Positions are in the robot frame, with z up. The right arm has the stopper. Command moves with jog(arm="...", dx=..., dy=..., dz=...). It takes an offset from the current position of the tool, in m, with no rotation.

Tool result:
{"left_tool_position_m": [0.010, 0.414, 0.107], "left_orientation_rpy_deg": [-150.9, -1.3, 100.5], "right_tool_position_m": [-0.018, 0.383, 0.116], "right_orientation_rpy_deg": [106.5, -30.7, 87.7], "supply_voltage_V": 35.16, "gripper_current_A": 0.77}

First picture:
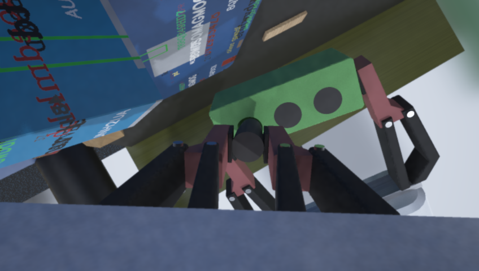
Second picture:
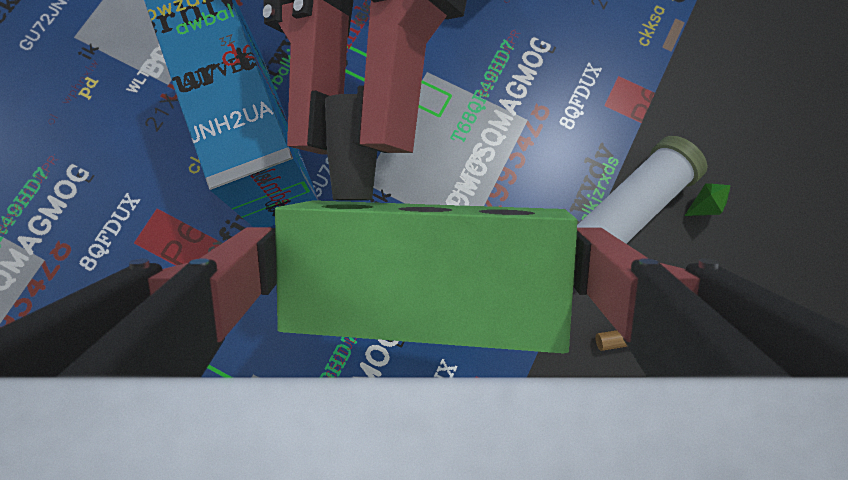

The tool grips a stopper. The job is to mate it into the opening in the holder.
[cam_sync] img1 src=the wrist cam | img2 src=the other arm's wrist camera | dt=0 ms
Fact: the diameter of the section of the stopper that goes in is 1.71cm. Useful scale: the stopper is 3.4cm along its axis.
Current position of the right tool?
[-0.018, 0.383, 0.116]
